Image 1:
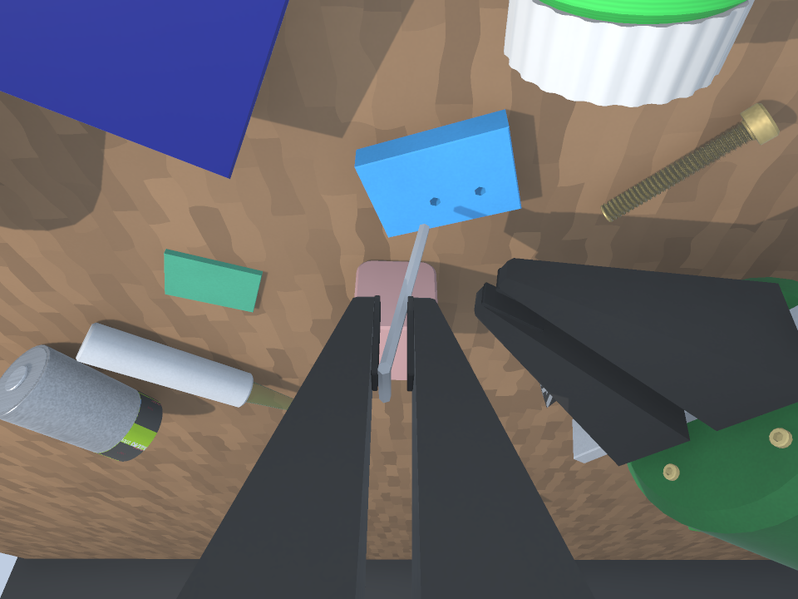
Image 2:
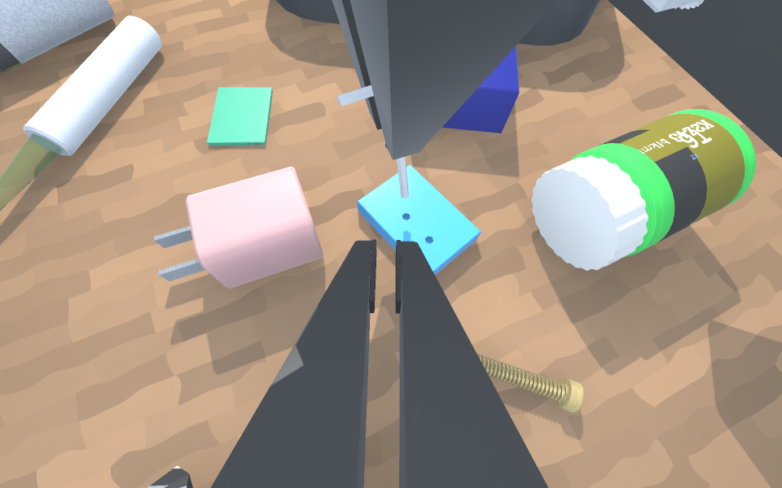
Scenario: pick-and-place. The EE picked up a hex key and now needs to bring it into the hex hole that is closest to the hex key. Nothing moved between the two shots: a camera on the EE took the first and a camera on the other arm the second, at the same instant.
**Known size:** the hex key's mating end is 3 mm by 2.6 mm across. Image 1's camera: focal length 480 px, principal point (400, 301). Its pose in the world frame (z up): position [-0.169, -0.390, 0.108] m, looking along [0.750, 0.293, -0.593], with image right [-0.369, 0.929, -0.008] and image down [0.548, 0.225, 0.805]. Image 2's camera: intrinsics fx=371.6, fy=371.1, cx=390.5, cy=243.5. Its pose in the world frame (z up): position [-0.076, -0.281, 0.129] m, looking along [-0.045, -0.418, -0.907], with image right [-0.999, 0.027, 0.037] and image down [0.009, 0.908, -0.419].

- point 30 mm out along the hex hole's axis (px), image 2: (413, 168)

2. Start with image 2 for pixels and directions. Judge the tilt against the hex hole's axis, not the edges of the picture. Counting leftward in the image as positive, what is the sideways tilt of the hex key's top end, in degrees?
9°

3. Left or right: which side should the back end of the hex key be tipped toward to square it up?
Right
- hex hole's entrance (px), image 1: (435, 201)

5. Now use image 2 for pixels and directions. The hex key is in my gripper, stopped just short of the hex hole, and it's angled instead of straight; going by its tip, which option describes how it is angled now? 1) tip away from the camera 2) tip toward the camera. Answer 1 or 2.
2
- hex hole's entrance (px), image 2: (406, 216)
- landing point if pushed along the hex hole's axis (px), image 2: (403, 209)
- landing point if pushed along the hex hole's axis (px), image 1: (423, 201)
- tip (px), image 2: (404, 195)
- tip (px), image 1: (424, 227)

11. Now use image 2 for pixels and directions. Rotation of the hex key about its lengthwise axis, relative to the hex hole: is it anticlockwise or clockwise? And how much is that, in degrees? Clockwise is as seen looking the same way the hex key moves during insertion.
clockwise, 19 deg

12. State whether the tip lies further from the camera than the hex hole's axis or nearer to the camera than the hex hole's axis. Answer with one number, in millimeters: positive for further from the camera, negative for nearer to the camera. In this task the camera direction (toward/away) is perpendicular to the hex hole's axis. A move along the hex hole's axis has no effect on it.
2.7

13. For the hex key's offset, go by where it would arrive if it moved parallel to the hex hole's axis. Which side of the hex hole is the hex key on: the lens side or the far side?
the far side
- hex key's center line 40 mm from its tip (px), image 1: (387, 360)
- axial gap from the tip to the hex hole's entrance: 9.9 mm

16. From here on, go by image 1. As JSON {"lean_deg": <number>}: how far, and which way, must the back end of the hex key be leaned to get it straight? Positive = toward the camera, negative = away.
{"lean_deg": 2}

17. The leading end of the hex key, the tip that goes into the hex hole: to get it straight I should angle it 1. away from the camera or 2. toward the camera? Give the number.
1
